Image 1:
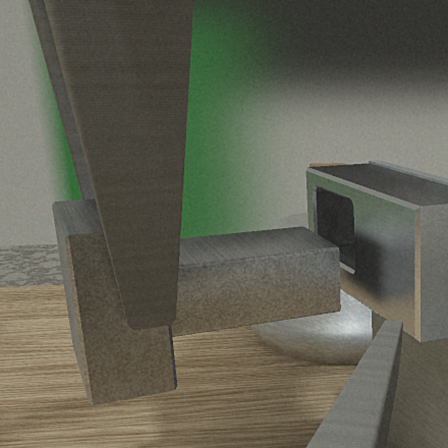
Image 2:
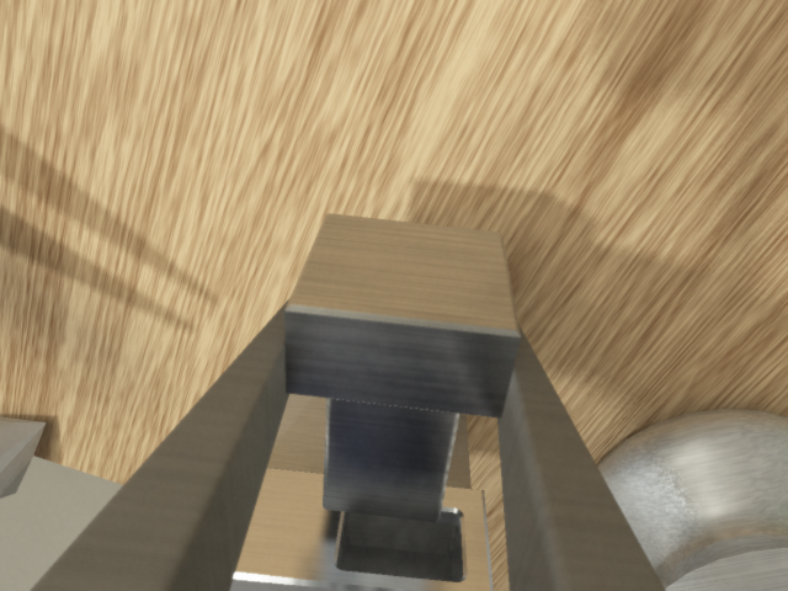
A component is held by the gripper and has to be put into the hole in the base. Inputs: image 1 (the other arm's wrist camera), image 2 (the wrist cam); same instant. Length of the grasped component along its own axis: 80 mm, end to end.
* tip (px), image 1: [320, 267]
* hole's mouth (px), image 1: [332, 227]
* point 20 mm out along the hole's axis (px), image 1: [277, 233]
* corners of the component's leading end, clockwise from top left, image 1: [302, 225], [339, 247], [341, 312], [304, 284]
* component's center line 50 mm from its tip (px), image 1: [171, 285]
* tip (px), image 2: [383, 486]
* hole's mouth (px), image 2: [401, 537]
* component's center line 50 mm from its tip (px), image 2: [398, 359]
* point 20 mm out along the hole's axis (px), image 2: [408, 492]
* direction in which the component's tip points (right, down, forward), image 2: [-0.09, 0.85, 0.52]
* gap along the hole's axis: 7.6 mm
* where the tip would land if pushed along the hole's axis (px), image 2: [382, 502]
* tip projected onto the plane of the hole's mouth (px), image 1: [341, 264]

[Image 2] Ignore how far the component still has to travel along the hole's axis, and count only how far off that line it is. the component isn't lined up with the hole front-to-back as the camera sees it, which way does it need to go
forward, toward the camera

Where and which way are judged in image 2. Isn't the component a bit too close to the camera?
No
